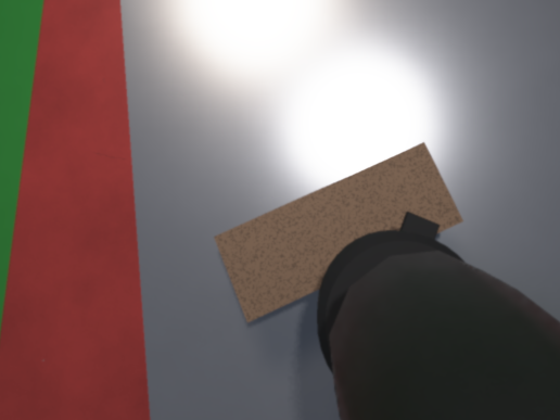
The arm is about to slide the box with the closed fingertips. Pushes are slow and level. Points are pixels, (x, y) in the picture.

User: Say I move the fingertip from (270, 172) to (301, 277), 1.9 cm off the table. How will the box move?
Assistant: It slides, and turns counterclockwise by about 35° (seen from above).
